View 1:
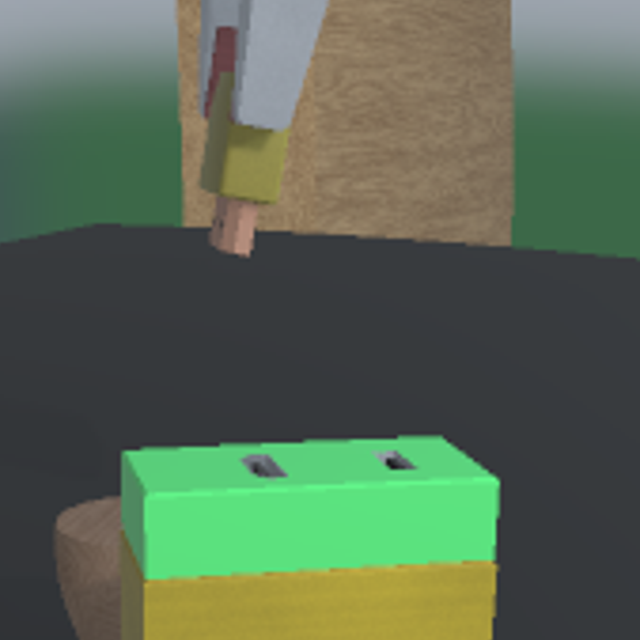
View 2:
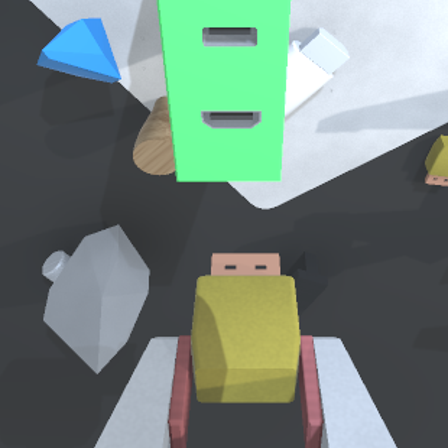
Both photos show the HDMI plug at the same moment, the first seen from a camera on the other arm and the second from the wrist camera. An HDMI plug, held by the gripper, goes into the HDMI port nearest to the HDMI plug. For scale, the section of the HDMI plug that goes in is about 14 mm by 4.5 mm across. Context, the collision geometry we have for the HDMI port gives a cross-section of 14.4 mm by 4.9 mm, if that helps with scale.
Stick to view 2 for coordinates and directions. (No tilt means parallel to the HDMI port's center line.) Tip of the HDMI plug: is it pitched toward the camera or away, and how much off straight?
Away, 11°
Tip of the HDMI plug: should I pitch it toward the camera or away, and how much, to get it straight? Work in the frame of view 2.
Toward, 11°
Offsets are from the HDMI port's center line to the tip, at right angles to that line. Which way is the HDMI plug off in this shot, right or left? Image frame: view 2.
It's off to the right.
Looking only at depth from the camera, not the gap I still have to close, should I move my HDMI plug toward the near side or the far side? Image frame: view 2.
Toward the near side.
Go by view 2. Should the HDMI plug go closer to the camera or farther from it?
Closer
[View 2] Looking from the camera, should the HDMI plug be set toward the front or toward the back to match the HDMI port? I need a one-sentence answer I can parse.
It should be set toward the front.
